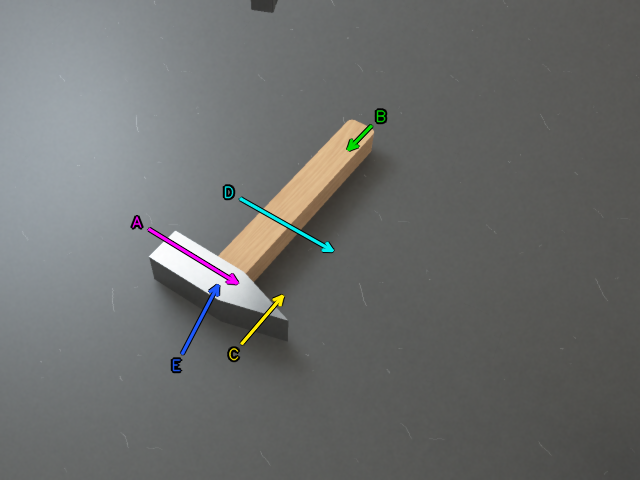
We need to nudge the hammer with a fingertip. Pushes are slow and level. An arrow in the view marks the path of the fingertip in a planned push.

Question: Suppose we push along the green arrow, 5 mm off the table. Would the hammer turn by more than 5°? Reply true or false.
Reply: false
